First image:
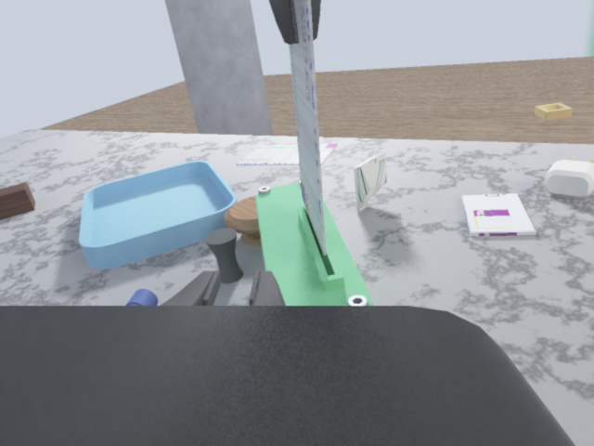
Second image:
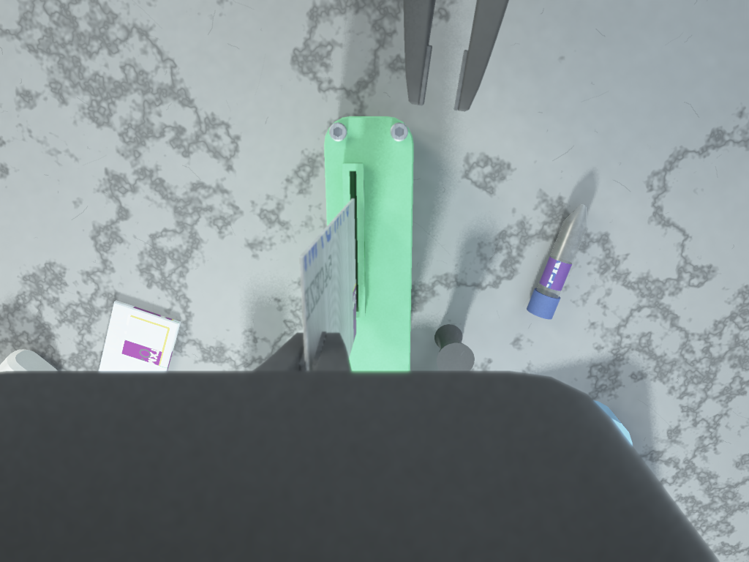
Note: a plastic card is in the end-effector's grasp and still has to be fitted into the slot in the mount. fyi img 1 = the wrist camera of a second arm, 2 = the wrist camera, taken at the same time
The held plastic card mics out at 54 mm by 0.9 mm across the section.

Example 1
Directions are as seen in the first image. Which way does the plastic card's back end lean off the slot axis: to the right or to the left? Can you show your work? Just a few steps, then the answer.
Leading end at (312, 222)
50 mm back along its center line: (303, 101)
If it were straight, that would be at (295, 102)
The difference has a component of 8.4 px to the right
At about 2.74 px/mm, that's 8.4 / 2.74 = 3.1 mm
Its back end leans asin(3.1 / 50) = 4° that way, so its leading end points to the left
Answer: Right
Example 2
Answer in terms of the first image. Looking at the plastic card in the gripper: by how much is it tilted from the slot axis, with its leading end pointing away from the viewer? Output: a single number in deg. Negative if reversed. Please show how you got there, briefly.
Leading end at (312, 222)
50 mm back along its center line: (303, 101)
If it were straight, that would be at (295, 102)
The difference has a component of 0.2 px away from the viewer
At about 0.59 px/mm, that's 0.2 / 0.59 = 0.3 mm
Its back end leans asin(0.3 / 50) = 0° that way
Answer: 0
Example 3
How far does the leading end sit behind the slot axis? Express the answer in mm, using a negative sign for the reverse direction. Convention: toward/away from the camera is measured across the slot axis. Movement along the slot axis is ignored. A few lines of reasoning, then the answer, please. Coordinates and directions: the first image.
The first image: leading end at (312, 222), slot at (317, 237)
The second image: leading end at (354, 268), slot at (354, 244)
Let g be the gap along the axis, d the offset away from the first image's camera, and s the offset to the right in the first image
s ≈ -1.0 mm
In the first image it looks 6.2 mm out along the axis: 0.87 g + 0.49 d = 6.2
In the second image it looks 9.0 mm out along the axis: 0.23 g + 0.96 d + 0.15 s = 9.0
Solving: g = 2.0 mm, d = 9.0 mm
Answer: 9.0
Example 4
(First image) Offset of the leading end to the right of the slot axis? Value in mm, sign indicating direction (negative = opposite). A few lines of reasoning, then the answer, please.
Leading end at (312, 222), slot at (317, 237)
Gap along the axis ≈ 2.0 mm
Pushed straight in, it lands at (313, 227)
Its miss has a component of 2.4 px to the left
Scale that way ≈ 2.44 px/mm
Offset = 2.4 / 2.44 = 1.0 mm
Answer: -1.0
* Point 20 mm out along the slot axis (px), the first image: (310, 191)
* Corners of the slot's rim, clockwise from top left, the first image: (303, 209), (309, 208), (335, 274), (327, 275)
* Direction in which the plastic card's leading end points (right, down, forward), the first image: [0.08, 0.89, 0.45]
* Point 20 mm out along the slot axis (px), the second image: (350, 257)
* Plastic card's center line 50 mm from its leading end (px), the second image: (333, 315)
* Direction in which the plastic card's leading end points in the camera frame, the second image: [0.06, -0.30, 0.95]
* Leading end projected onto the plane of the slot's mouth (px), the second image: (354, 267)
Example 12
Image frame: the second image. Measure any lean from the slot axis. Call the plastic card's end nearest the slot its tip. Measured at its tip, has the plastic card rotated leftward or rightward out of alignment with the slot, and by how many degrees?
Rightward, 4°
